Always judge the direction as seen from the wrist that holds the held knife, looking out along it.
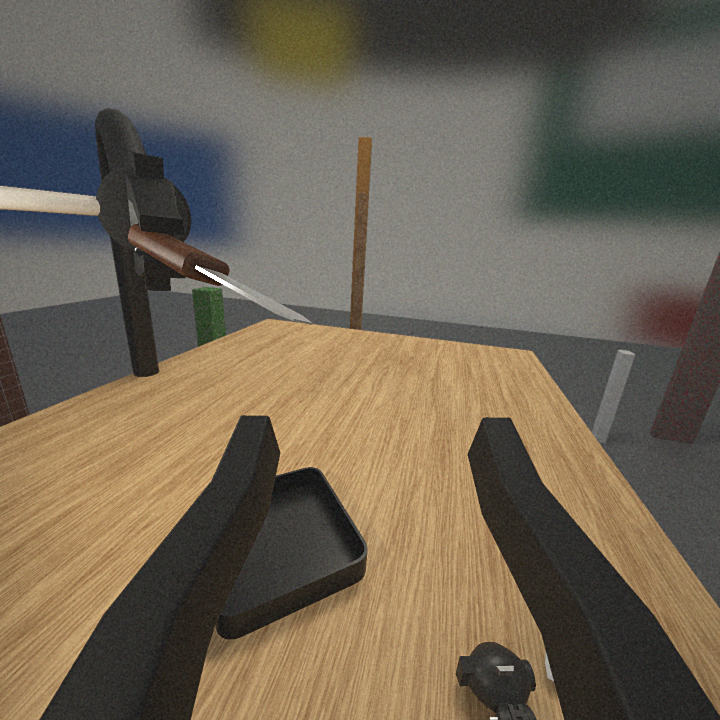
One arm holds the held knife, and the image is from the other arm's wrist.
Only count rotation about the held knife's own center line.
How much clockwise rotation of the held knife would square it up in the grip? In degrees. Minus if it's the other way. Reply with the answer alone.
18
